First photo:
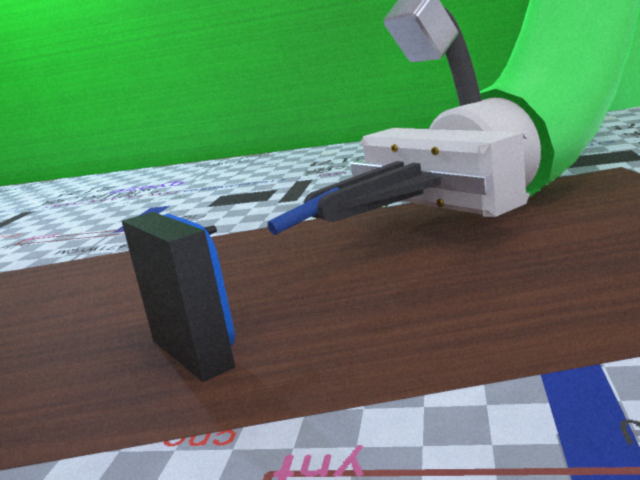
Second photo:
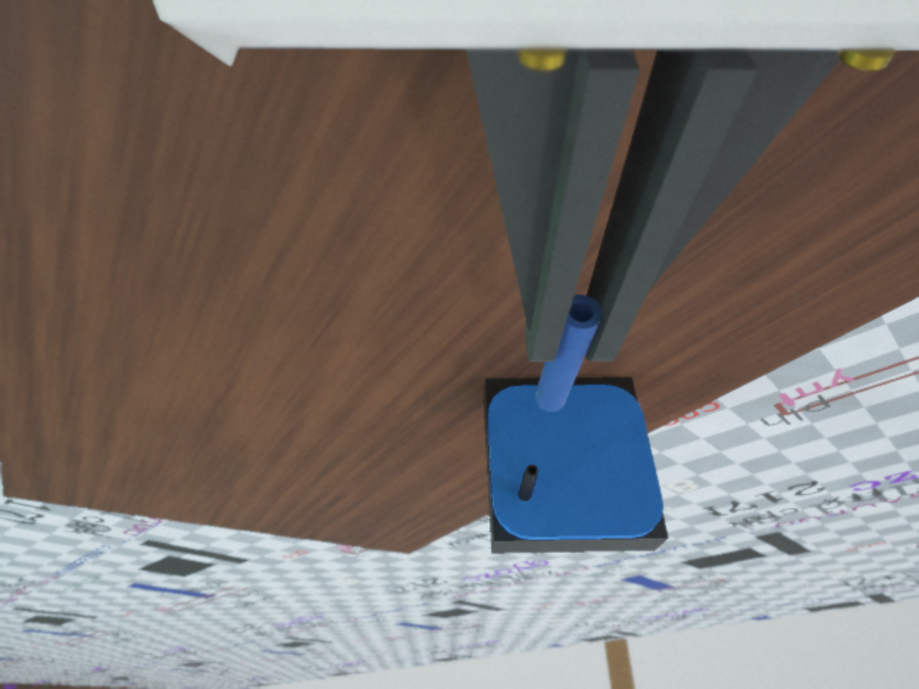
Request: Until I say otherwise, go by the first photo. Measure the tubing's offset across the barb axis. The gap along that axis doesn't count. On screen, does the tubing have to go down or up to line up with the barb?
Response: Up
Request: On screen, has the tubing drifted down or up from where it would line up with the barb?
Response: Down
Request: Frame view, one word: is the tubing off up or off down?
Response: down
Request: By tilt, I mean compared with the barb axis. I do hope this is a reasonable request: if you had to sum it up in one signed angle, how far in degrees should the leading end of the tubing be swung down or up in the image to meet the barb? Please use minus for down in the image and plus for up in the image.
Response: +7°
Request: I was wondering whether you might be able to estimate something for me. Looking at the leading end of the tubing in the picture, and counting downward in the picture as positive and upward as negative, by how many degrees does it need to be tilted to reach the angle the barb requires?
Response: -7°
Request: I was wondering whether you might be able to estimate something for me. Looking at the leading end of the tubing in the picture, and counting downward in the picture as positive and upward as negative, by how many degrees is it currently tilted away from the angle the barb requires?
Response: +7°
